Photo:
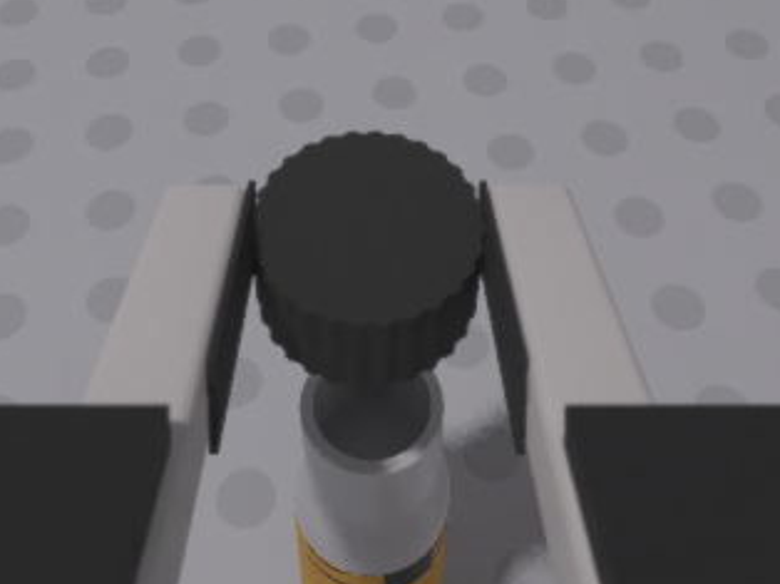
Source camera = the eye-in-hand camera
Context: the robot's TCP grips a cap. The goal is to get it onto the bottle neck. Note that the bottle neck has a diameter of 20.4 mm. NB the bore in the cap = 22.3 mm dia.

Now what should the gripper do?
It's lined up and straight, so guide it straight on.
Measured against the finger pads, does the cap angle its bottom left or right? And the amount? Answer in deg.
0°
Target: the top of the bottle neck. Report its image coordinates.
(372, 402)
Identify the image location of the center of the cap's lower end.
(367, 285)
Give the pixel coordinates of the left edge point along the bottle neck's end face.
(302, 402)
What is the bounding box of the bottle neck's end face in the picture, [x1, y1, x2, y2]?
[302, 339, 441, 471]
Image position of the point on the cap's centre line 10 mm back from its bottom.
(367, 237)
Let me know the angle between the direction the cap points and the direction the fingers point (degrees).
62°
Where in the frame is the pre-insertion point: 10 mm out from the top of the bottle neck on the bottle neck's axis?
(372, 365)
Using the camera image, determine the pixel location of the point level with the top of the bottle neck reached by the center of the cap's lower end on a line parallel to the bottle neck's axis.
(367, 403)
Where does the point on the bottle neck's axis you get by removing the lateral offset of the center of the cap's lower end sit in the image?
(372, 283)
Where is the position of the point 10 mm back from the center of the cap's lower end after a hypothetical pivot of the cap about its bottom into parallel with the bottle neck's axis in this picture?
(367, 237)
